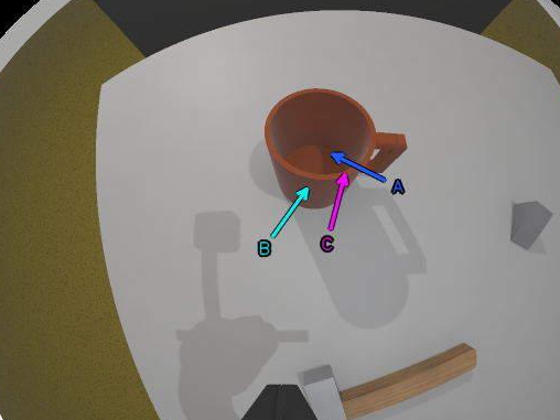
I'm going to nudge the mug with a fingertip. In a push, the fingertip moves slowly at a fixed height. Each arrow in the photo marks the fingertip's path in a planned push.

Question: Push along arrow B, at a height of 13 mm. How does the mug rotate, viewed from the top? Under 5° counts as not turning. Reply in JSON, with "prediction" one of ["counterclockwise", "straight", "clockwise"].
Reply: {"prediction": "straight"}
